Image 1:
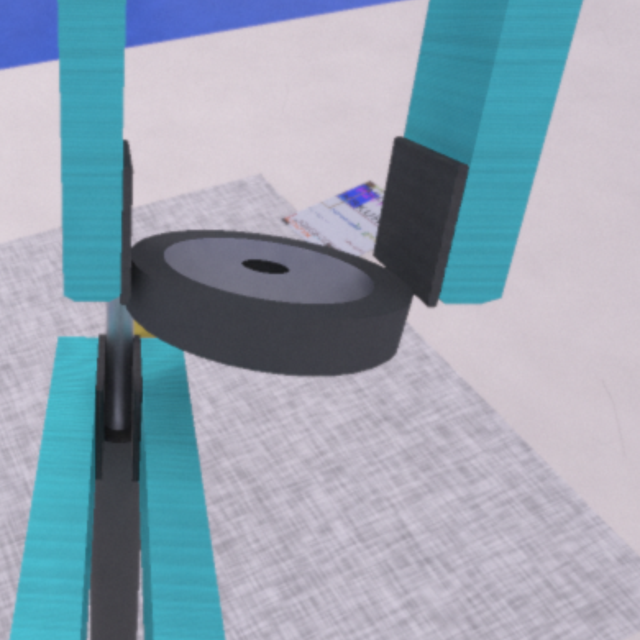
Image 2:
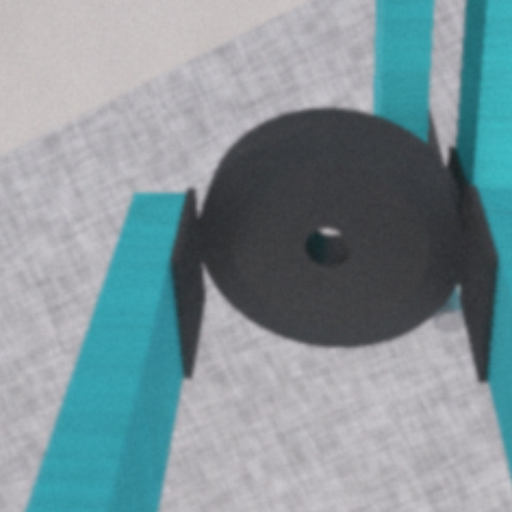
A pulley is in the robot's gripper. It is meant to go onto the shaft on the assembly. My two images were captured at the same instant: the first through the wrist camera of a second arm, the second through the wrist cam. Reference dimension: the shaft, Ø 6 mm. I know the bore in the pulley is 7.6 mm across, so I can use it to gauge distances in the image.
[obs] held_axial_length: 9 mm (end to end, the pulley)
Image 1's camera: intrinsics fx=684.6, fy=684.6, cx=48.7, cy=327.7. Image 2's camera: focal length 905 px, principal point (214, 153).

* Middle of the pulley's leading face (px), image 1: (254, 318)
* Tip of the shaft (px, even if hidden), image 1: (120, 282)
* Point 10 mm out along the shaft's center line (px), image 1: (121, 236)
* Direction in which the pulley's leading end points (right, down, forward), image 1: [-0.07, 0.92, 0.39]
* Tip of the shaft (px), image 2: (450, 322)
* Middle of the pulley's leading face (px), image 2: (332, 217)
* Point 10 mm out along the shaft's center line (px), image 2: (457, 358)
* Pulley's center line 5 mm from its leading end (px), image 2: (329, 233)
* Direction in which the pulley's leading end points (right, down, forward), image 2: [0.19, -0.51, 0.84]
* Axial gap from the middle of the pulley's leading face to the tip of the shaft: 4.1 mm
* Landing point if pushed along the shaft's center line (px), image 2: (331, 204)
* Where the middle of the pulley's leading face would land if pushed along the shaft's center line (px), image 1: (252, 339)
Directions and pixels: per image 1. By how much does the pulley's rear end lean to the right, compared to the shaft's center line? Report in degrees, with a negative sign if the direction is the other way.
5
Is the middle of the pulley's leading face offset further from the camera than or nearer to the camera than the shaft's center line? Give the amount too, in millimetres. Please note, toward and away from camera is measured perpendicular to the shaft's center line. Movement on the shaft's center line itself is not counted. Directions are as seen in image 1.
23.7 mm nearer
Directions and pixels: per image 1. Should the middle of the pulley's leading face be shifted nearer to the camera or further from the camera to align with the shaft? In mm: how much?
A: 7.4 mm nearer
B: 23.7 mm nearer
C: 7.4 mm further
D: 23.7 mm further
D
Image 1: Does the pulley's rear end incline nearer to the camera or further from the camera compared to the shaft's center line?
Further
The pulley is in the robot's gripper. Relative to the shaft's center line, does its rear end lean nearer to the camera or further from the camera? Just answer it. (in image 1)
Further
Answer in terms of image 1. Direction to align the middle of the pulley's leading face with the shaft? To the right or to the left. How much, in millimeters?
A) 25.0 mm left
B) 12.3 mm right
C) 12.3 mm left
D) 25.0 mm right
A
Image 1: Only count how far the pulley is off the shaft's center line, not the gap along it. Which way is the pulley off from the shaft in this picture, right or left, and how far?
Right, 25.0 mm
